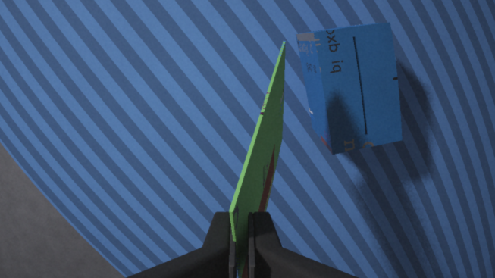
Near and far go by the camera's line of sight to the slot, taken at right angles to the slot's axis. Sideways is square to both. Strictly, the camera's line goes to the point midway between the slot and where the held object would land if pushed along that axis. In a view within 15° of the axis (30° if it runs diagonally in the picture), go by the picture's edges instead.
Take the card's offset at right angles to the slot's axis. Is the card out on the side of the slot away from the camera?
No

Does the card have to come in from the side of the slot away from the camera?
No

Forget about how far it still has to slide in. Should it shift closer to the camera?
No

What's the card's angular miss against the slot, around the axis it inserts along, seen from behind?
13 degrees clockwise

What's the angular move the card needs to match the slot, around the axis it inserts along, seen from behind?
13 degrees counterclockwise

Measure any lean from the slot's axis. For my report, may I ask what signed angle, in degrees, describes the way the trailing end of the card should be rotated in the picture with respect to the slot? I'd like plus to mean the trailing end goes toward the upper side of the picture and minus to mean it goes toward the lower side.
+27°

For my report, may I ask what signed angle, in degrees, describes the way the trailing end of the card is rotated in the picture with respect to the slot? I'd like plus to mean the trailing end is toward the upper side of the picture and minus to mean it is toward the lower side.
-27°

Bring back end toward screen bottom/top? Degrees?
Toward screen top, 27°
